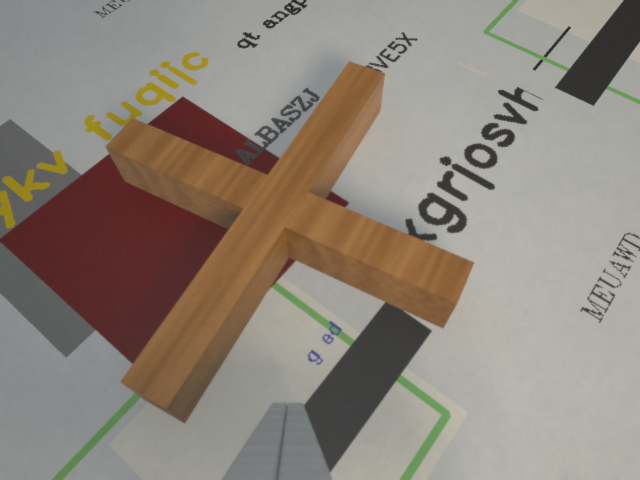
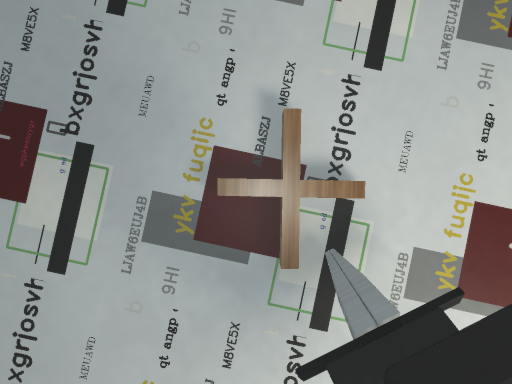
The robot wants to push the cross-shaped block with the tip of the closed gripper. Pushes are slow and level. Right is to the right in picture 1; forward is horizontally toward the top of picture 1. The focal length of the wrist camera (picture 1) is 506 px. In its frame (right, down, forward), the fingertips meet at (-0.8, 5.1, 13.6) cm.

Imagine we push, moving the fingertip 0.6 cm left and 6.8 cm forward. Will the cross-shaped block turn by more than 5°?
No

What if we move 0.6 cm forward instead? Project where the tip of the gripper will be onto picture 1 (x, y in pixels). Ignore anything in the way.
(289, 402)
